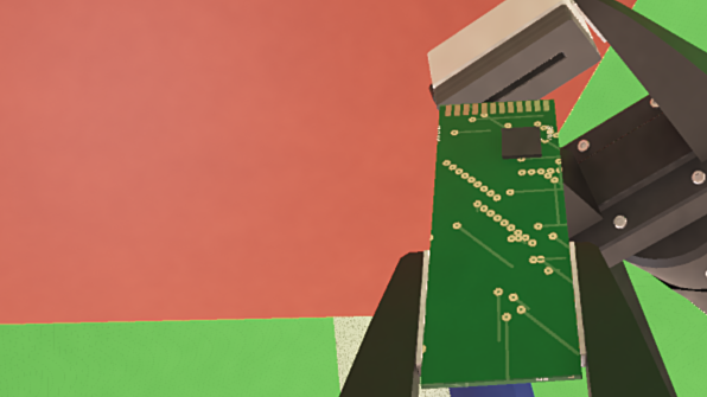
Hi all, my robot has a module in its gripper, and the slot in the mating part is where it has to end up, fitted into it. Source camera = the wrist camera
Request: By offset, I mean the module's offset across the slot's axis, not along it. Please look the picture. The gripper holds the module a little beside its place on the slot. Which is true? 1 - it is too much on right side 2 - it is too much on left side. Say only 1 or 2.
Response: 2
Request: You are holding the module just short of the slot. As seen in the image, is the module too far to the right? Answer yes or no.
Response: No
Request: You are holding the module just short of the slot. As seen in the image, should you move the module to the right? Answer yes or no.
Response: Yes
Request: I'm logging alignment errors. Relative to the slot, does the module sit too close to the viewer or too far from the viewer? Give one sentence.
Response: It sits too close to the viewer.
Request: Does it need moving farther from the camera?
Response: Yes.
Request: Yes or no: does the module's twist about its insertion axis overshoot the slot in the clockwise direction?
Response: Yes
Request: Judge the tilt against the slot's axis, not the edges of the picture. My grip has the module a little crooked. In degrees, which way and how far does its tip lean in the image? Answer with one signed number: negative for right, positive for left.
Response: -9°
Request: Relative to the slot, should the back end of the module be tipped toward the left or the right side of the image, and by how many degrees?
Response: Toward the right side, 9 degrees
